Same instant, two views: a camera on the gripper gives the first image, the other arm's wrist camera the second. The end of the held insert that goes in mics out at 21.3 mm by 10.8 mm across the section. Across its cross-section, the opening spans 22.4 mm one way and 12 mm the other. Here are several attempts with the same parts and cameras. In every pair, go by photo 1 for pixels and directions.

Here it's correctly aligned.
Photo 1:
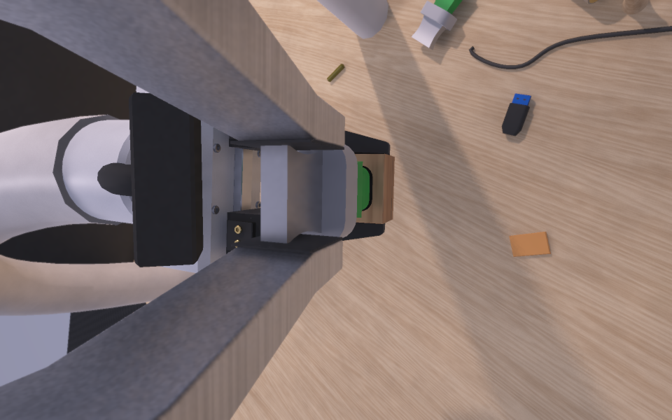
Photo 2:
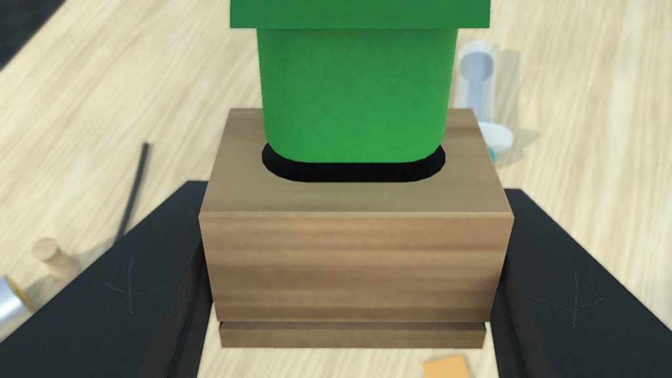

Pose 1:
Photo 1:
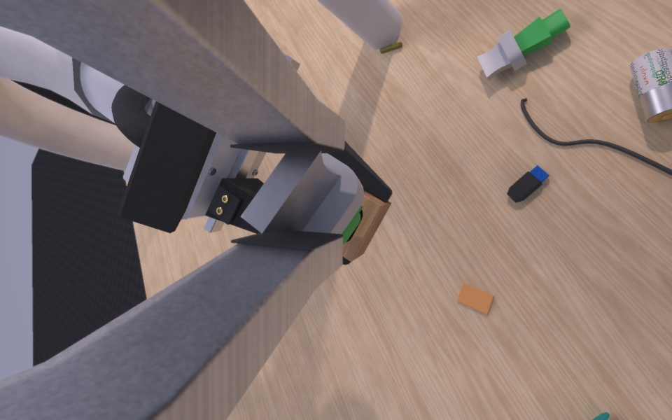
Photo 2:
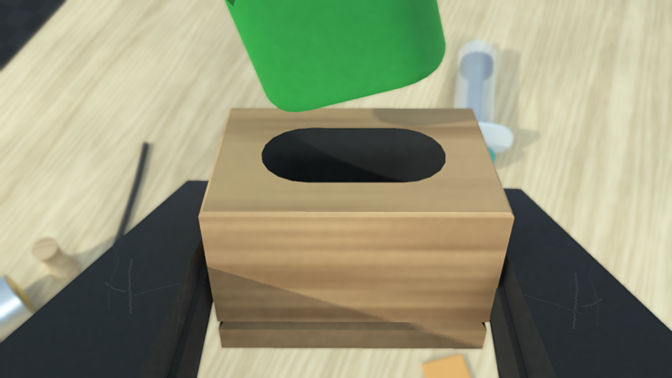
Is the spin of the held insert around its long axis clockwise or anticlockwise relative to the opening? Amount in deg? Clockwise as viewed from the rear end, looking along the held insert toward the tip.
Clockwise, 3 deg
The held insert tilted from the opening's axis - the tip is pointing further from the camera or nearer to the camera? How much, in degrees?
Further, 12 deg
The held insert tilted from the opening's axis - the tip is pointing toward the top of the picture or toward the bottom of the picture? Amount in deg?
Down, 13 deg
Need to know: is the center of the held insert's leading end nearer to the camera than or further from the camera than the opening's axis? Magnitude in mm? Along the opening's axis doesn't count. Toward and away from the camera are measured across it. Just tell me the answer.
Nearer, 1.3 mm
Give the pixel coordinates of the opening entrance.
x=347, y=222
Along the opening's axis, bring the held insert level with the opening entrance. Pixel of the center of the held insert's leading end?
x=350, y=224
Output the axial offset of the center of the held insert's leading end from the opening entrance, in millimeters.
9.3 mm

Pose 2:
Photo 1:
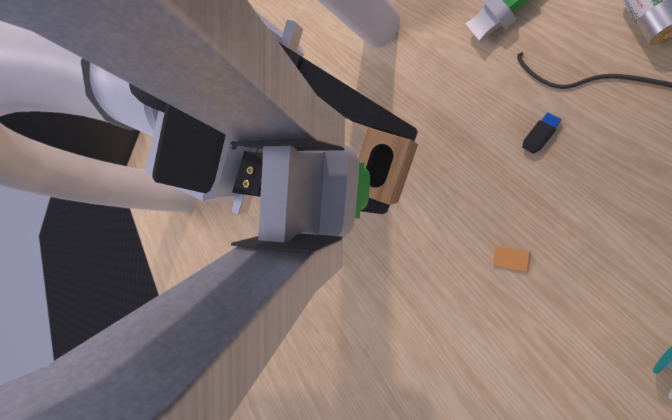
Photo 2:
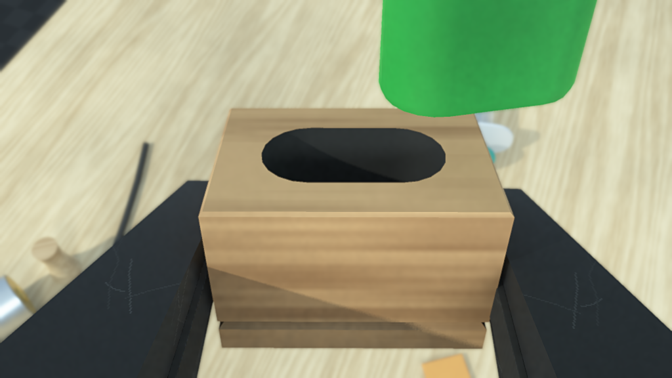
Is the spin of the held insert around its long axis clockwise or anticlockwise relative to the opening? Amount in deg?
Anticlockwise, 13 deg
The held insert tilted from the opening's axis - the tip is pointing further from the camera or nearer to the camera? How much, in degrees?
0 deg
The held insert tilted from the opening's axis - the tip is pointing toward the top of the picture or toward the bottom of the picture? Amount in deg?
0 deg
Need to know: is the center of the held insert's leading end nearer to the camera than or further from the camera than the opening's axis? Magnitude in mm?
Further, 6.3 mm
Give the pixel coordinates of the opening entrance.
x=378, y=165
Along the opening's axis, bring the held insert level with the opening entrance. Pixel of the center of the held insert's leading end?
x=365, y=188
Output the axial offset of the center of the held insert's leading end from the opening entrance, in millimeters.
10.4 mm

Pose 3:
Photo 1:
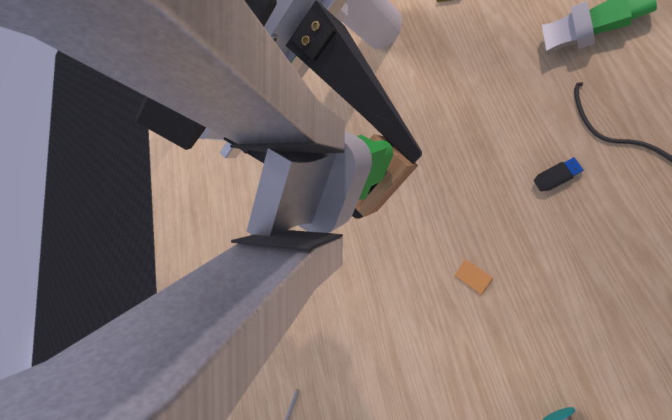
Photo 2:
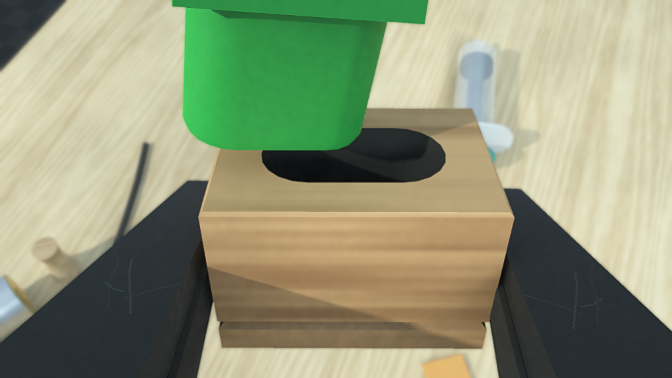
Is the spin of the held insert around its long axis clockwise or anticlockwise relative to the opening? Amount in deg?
Anticlockwise, 15 deg
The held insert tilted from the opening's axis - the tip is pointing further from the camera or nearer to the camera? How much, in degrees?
Nearer, 7 deg
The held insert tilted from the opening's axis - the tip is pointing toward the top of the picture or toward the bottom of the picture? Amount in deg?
Up, 7 deg
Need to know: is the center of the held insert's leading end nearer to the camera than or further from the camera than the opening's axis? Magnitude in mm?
Nearer, 6.9 mm
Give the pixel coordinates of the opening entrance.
x=368, y=176
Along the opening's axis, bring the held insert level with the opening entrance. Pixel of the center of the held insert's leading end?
x=381, y=161
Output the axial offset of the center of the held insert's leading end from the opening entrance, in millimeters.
3.8 mm
